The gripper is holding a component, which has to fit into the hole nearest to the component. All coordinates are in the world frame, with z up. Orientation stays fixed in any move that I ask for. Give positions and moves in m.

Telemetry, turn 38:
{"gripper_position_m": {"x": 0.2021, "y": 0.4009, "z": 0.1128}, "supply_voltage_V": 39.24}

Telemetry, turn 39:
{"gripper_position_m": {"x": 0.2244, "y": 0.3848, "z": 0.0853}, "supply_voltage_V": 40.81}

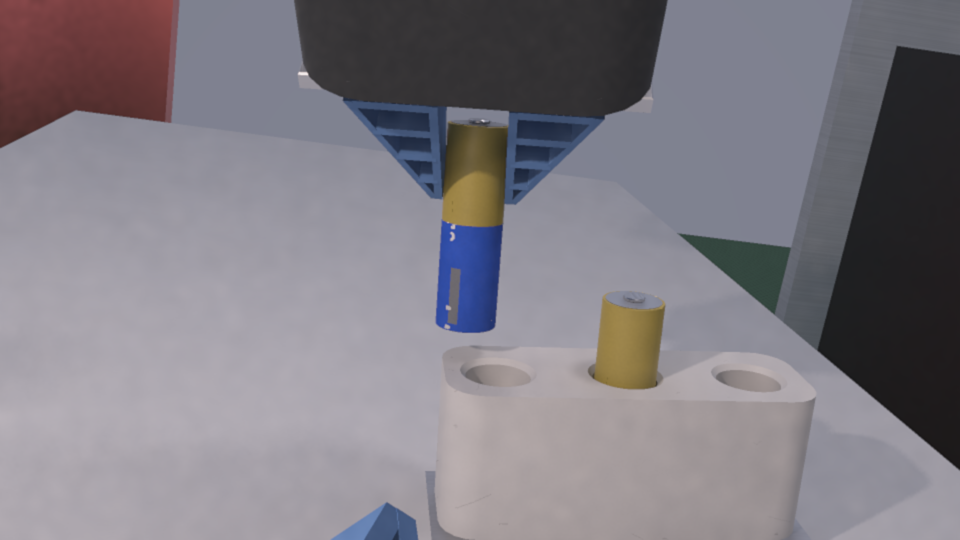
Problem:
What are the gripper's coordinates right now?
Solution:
{"x": 0.2244, "y": 0.3848, "z": 0.0853}
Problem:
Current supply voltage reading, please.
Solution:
40.81 V
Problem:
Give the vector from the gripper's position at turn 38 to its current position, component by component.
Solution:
{"x": 0.0223, "y": -0.0161, "z": -0.0275}
